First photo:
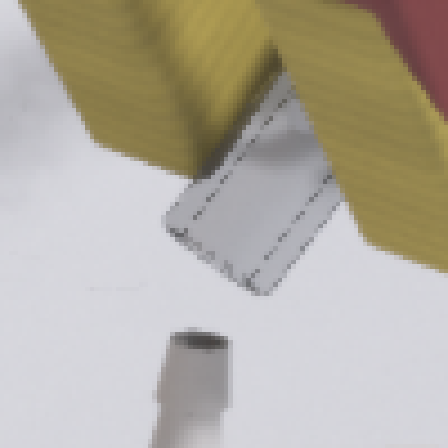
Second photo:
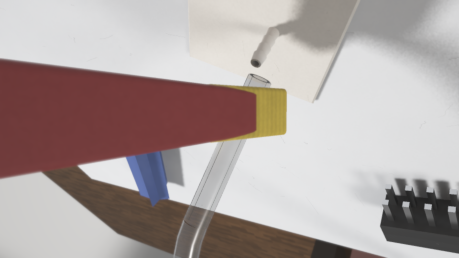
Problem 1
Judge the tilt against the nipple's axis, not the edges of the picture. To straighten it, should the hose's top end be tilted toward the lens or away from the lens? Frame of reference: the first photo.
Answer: Toward the lens, 12 degrees.

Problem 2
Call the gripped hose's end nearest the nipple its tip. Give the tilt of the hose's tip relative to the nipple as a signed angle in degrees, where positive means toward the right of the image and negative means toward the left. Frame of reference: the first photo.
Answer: -30°

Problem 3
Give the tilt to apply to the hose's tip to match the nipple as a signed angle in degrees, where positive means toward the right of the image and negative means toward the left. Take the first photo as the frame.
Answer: +30°

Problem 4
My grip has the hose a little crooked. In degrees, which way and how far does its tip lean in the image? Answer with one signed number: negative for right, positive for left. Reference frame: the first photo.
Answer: 30°

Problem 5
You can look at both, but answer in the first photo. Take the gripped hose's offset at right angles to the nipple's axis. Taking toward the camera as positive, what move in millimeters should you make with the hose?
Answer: 4 mm

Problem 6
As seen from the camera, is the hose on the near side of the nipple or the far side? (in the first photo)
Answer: far

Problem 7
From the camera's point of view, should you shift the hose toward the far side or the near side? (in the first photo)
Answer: The near side
